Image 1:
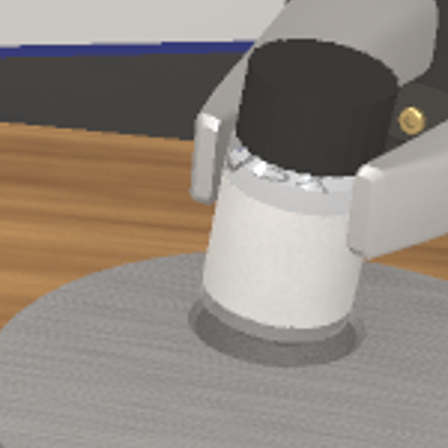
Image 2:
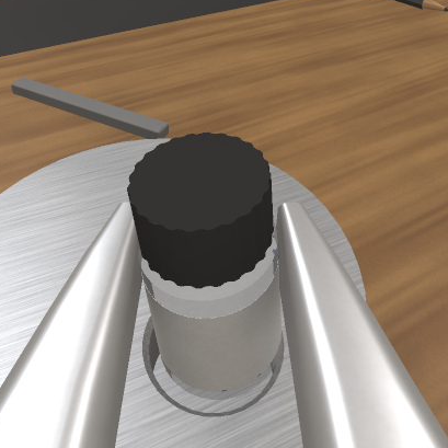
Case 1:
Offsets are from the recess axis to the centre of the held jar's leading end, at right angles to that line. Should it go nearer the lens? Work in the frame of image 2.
No
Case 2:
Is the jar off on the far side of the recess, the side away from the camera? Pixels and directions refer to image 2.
No
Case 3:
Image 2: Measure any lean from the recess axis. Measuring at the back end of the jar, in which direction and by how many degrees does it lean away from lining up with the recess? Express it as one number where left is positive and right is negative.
+6°
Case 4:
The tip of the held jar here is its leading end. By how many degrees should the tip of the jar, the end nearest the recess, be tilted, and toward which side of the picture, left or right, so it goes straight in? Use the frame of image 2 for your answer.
6° to the left
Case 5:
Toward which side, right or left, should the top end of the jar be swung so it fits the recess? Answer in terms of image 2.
right
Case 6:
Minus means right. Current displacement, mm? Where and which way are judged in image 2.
-1.5 mm
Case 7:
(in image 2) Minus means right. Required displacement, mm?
1.5 mm
